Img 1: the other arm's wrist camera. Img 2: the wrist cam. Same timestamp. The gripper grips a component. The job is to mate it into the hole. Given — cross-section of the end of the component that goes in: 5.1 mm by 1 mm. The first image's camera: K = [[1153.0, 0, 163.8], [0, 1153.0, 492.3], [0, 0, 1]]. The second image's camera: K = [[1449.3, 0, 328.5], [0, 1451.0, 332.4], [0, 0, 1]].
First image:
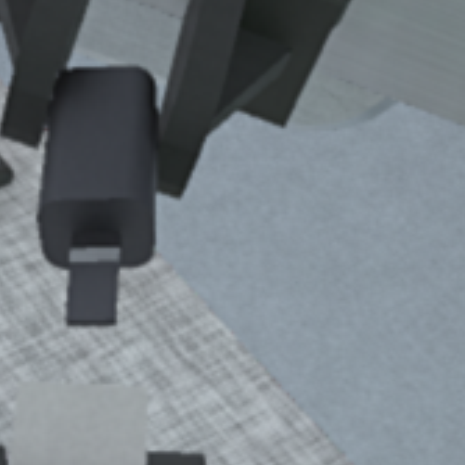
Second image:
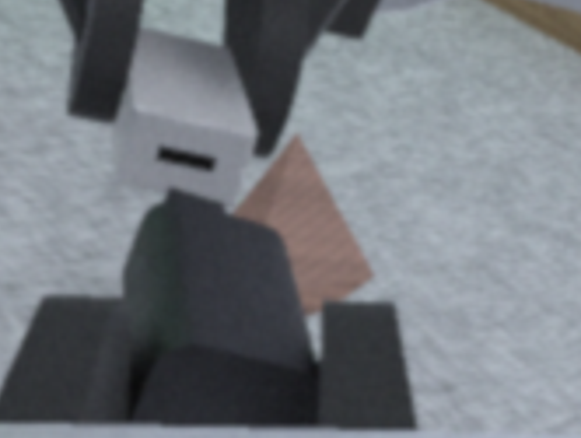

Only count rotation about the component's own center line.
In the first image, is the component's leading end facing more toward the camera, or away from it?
toward
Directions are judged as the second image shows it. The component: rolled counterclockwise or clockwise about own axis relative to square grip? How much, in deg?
20° clockwise
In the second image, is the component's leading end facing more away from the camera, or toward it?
away
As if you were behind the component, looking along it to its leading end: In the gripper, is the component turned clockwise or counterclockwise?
clockwise
